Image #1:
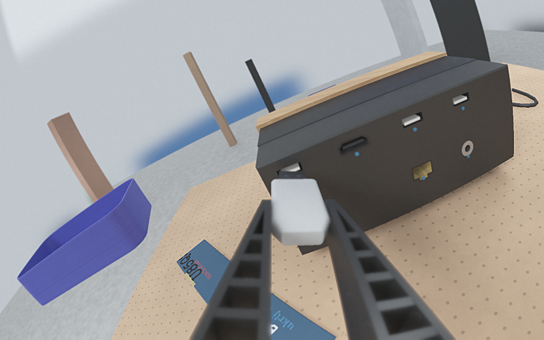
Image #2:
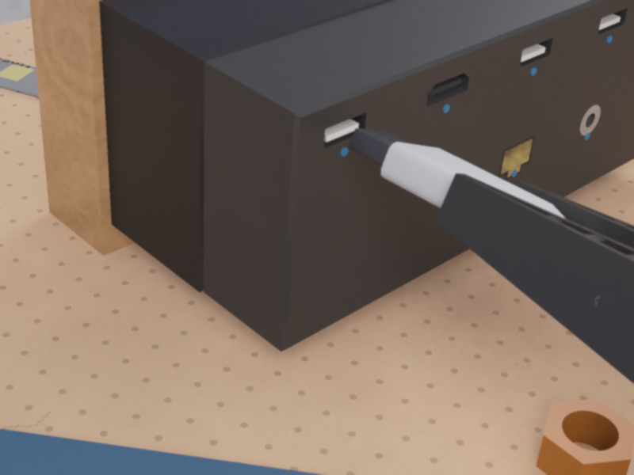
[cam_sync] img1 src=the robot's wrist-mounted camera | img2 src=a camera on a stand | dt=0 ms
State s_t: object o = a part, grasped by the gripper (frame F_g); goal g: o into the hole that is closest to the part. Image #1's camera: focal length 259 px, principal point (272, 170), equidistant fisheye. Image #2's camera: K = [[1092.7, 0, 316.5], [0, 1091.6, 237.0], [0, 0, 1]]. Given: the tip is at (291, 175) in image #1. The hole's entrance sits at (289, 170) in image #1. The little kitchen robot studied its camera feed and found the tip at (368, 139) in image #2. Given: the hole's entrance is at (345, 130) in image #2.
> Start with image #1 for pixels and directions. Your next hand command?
Twist the part 24° counterclockwise, as seen from its back end. Then push it straight in.
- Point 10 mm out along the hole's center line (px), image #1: (291, 180)
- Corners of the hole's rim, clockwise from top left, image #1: (276, 171), (299, 161), (303, 170), (280, 179)
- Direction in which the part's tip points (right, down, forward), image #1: [0.00, -0.39, 0.92]
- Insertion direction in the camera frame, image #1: [0.00, -0.41, 0.91]
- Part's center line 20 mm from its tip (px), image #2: (439, 176)
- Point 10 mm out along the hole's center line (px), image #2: (378, 149)
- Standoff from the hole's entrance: 6.3 mm
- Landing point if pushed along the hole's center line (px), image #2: (347, 128)
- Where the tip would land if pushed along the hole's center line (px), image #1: (290, 169)
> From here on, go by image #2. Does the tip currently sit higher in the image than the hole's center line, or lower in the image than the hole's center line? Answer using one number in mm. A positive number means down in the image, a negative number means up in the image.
-0.6
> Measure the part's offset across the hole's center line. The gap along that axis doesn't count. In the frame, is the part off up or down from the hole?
up
